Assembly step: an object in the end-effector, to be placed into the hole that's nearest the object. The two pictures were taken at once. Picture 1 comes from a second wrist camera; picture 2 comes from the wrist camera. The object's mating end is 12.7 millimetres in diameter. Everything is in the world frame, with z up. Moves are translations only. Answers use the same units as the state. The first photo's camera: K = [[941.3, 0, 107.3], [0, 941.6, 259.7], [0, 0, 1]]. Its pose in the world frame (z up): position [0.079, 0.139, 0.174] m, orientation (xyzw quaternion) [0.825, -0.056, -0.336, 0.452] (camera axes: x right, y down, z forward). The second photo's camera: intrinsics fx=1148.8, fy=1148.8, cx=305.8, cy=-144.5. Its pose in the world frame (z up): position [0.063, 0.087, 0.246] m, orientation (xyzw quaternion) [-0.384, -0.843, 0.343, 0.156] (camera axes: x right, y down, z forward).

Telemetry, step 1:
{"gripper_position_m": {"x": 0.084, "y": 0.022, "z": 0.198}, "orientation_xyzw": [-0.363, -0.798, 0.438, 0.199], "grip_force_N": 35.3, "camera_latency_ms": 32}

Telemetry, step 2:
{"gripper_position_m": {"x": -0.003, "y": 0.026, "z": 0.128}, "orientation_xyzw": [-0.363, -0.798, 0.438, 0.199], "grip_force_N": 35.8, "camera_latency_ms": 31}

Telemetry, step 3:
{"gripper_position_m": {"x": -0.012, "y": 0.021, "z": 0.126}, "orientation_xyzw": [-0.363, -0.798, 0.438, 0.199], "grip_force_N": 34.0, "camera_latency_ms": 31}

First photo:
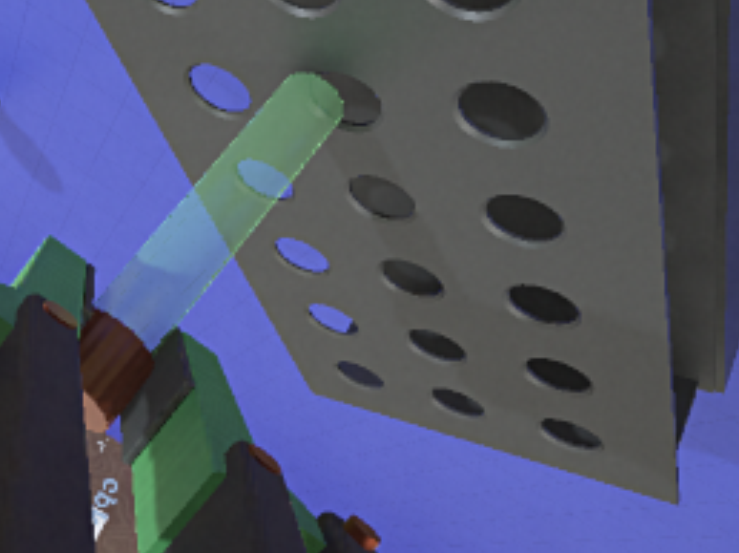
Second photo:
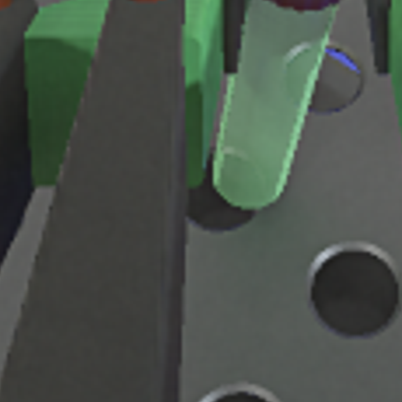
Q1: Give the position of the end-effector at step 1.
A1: {"x": 0.084, "y": 0.022, "z": 0.198}
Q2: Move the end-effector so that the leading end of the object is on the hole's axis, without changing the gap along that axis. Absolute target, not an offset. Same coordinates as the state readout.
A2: {"x": -0.008, "y": 0.018, "z": 0.126}
